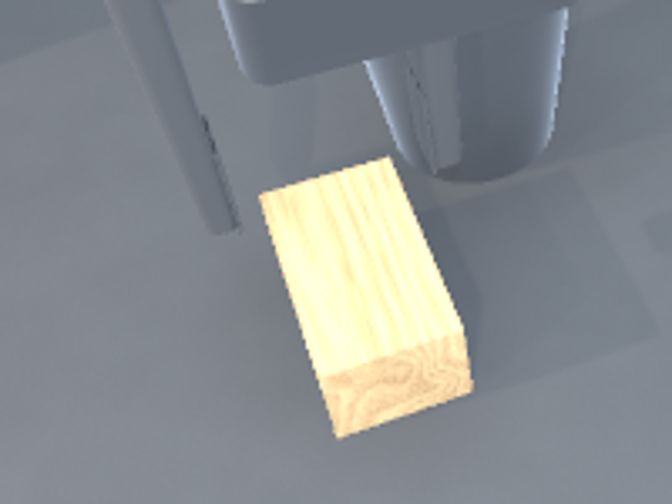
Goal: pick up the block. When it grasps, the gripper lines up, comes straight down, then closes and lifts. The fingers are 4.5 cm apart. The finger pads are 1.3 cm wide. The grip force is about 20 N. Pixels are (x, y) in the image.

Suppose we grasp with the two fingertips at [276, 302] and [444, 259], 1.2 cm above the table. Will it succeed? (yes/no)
yes
